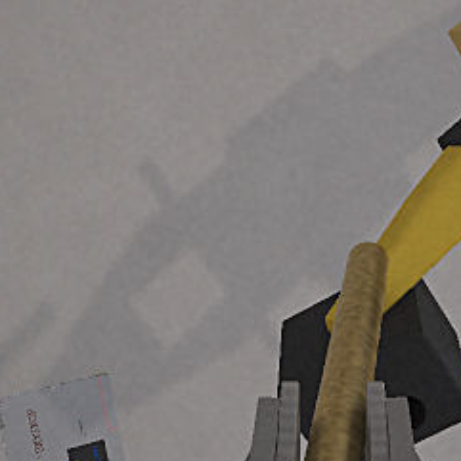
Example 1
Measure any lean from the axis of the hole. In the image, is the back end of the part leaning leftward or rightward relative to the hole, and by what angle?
Leftward, 7°

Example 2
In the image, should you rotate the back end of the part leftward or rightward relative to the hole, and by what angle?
Rightward, 7°

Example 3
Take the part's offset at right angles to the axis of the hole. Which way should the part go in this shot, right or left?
It should go right.

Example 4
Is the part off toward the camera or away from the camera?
toward the camera

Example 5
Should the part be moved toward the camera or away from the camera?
away from the camera
